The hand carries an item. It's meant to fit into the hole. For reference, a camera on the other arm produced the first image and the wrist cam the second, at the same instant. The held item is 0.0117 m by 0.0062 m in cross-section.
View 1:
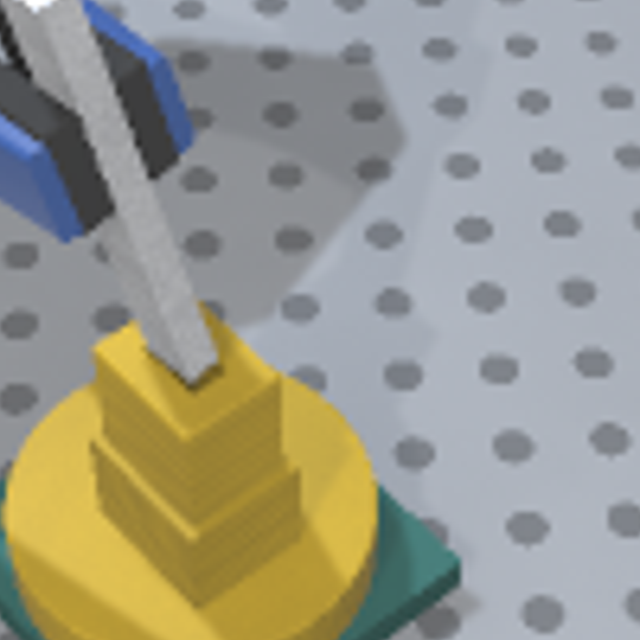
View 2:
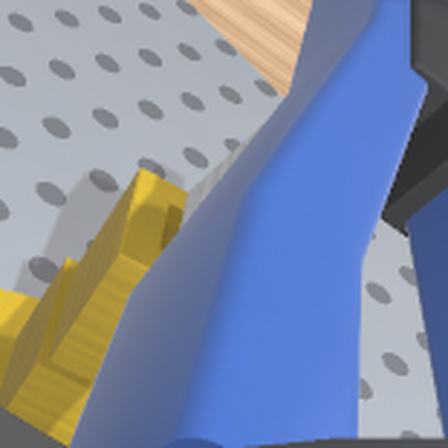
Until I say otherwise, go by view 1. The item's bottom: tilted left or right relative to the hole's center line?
right
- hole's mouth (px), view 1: (185, 360)
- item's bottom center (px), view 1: (182, 353)
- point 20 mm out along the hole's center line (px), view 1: (179, 281)
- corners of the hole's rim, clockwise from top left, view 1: (143, 348), (180, 325), (228, 371), (191, 395)
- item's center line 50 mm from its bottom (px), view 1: (97, 144)
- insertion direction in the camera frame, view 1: [-0.01, 0.67, 0.74]
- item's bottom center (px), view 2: (198, 225)
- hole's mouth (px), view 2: (185, 236)
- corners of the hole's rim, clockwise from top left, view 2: (169, 203), (210, 224), (202, 271), (159, 249)
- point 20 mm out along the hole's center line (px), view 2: (247, 148)
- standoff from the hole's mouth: 3 mm
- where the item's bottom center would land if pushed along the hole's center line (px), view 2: (189, 237)
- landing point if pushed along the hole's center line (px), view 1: (183, 363)
